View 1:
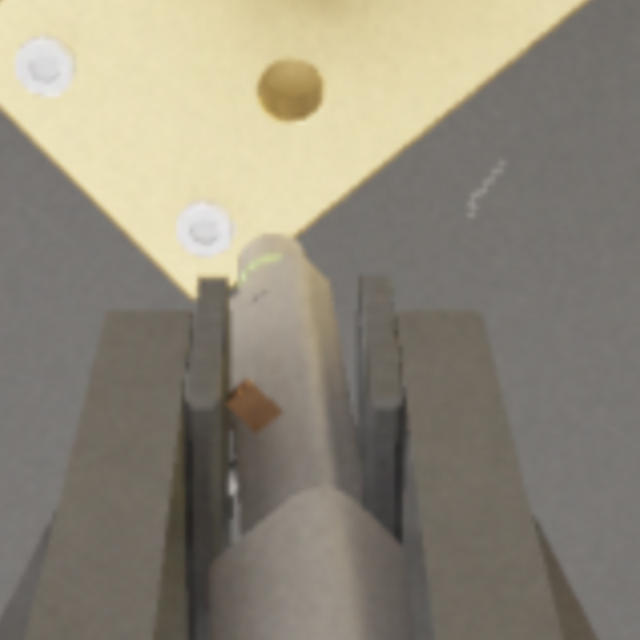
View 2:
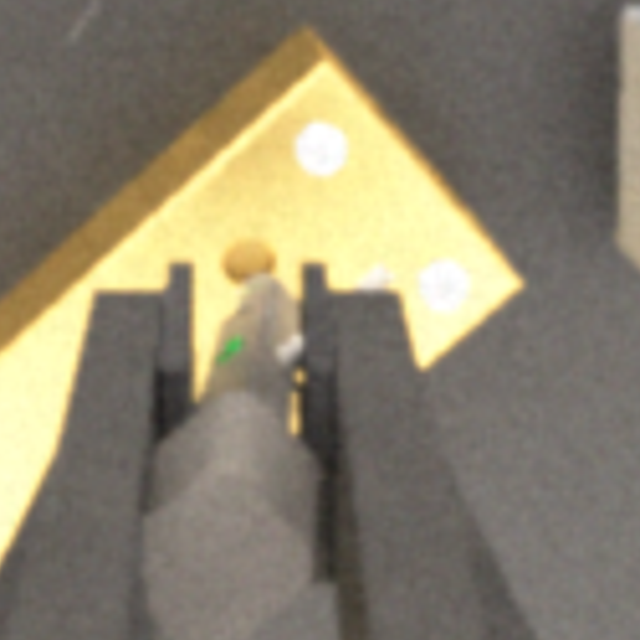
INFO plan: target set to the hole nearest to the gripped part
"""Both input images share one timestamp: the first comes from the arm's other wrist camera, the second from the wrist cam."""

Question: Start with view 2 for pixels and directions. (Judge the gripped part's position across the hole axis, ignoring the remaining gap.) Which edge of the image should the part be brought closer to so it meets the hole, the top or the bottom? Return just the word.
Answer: bottom
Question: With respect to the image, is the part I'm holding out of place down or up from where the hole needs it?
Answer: up
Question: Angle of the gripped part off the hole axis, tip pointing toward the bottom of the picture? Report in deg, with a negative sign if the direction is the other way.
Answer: 0
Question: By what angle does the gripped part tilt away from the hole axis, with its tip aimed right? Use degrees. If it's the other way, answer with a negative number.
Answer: 6
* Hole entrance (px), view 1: (291, 91)
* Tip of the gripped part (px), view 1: (272, 263)
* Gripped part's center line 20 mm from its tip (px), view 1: (290, 406)
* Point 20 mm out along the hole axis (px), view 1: (280, 197)
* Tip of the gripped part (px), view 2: (264, 301)
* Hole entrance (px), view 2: (249, 264)
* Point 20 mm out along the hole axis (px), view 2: (258, 324)
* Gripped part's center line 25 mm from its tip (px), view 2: (245, 402)
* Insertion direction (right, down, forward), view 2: [-0.04, -0.29, 0.96]
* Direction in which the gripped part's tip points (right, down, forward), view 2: [0.06, -0.29, 0.95]
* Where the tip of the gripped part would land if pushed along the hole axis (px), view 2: (253, 232)
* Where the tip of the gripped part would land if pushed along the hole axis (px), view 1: (286, 129)
